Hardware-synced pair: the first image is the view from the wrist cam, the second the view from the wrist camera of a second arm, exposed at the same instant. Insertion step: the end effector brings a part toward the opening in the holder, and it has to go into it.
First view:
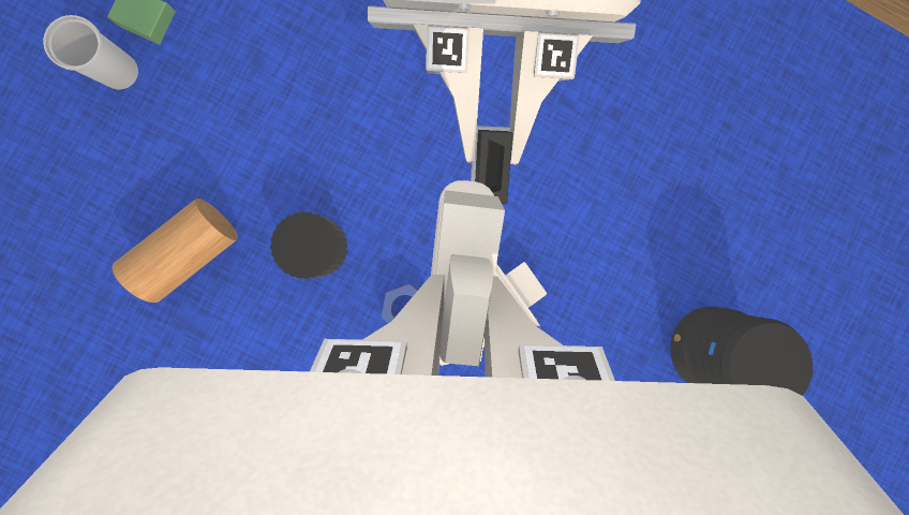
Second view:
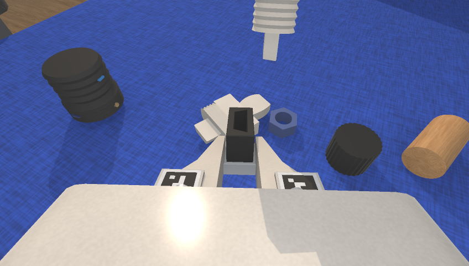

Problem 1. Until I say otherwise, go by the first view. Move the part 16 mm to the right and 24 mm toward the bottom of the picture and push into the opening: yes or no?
No. That move goes the wrong way. Turn the part 4° anticlockwise, as seen from its back end. Move the part 16 mm to the right and 24 mm toward the top of the picture. Then push it straight in.
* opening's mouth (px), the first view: (494, 168)
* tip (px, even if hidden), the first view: (460, 239)
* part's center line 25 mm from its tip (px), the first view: (461, 259)
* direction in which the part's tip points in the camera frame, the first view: [-0.02, -0.32, 0.95]
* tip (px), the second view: (268, 55)
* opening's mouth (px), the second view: (240, 119)
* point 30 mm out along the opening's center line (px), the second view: (242, 63)
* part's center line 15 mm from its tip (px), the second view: (272, 26)
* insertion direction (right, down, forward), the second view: [-0.01, 0.84, 0.54]
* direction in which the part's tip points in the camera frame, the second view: [-0.04, 0.85, 0.52]
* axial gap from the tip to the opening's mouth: 28 mm
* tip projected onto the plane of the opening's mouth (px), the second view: (265, 100)
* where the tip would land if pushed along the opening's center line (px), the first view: (457, 222)
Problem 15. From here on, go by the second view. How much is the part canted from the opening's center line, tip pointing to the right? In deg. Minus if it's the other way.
-1
